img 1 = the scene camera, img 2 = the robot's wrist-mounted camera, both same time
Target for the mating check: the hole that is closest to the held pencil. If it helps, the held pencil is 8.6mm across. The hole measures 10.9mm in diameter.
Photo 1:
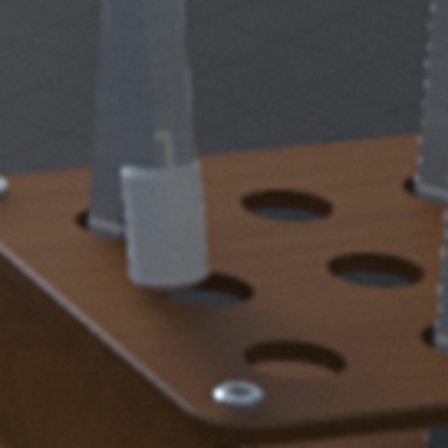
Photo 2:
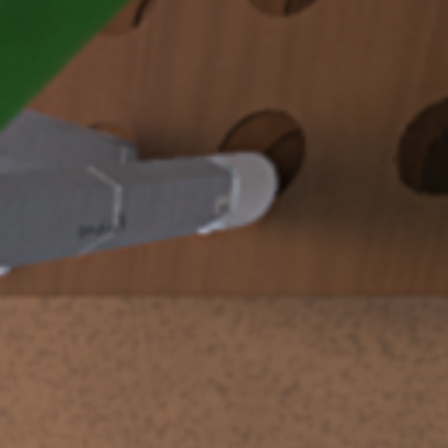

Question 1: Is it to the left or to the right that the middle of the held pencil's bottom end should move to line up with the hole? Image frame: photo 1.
Right
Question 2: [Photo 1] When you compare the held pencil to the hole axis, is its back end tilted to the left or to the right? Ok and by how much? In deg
Left, 8 degrees
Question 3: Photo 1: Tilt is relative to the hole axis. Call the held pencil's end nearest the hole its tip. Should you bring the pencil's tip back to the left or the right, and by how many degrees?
The left, 8°
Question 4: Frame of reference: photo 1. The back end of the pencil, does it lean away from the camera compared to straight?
Yes
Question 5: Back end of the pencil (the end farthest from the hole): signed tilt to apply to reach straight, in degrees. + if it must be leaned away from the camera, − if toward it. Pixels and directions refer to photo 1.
-4°
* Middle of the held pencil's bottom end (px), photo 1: (170,282)
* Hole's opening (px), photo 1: (205,288)
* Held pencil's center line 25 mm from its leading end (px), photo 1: (152,66)
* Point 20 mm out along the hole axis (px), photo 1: (216,119)
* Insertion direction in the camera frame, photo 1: [0.01, 0.95, 0.32]
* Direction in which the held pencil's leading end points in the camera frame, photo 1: [0.13, 0.97, 0.22]
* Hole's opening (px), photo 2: (259,157)
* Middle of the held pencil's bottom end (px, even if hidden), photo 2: (244,189)
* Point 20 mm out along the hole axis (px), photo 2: (222,143)
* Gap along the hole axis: 1 mm
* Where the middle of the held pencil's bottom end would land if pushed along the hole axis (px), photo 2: (245,189)
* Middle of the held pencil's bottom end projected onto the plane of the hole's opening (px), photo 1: (170,288)
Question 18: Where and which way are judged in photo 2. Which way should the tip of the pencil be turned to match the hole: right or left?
Left
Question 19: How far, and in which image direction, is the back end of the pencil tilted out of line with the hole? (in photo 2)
7° to the left
